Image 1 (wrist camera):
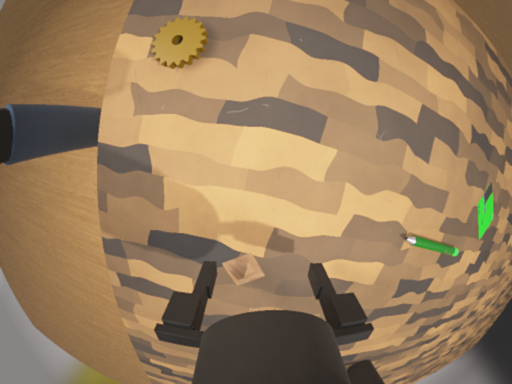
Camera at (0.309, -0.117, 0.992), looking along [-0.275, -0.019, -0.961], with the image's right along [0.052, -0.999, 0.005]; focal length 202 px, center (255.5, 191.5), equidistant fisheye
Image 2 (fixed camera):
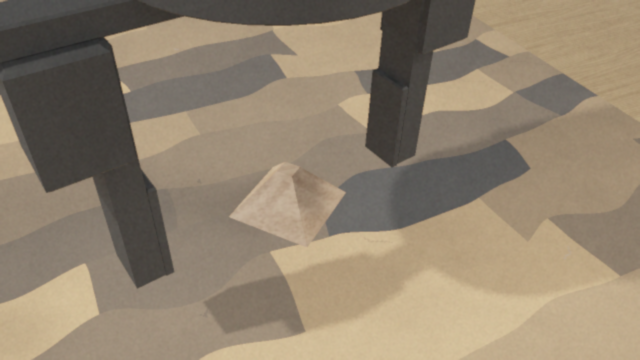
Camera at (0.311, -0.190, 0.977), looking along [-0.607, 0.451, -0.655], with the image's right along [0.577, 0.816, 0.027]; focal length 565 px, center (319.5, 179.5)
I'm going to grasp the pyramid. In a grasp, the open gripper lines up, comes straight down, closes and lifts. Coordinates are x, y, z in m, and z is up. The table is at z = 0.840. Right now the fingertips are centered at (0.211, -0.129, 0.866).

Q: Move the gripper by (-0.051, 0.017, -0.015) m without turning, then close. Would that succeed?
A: No

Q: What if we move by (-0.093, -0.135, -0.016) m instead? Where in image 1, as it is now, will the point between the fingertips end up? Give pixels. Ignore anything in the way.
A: (365, 314)

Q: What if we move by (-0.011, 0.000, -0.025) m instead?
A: (261, 262)

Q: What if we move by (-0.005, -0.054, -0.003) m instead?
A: (327, 271)

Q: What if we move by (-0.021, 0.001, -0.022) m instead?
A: (260, 273)
